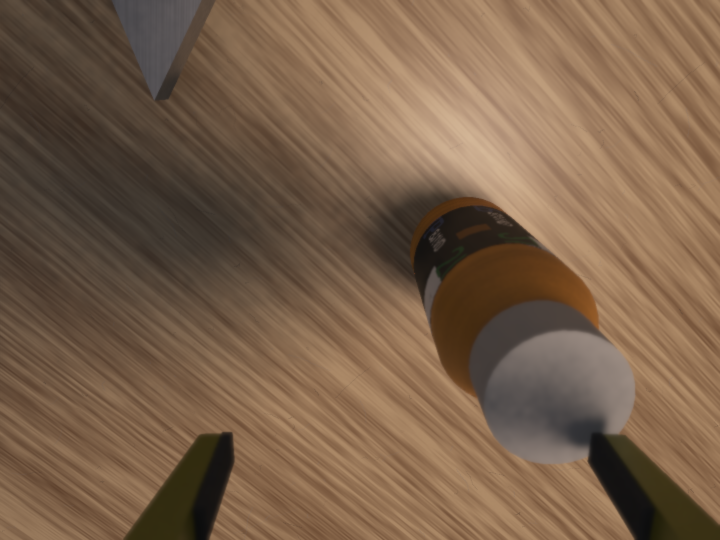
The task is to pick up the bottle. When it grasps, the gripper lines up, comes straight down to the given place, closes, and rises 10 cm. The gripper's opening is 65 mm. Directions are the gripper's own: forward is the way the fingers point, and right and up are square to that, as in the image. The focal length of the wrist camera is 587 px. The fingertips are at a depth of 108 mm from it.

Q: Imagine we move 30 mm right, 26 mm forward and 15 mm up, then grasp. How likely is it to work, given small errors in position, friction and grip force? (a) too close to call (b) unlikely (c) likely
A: a

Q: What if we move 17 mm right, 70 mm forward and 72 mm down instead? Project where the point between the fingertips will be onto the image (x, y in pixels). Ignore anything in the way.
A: [436, 509]

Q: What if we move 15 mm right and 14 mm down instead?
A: [485, 507]

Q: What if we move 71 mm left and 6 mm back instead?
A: [2, 466]

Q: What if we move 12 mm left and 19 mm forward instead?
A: [347, 395]

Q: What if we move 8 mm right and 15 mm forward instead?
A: [443, 404]

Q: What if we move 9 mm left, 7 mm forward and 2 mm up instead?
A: [360, 415]
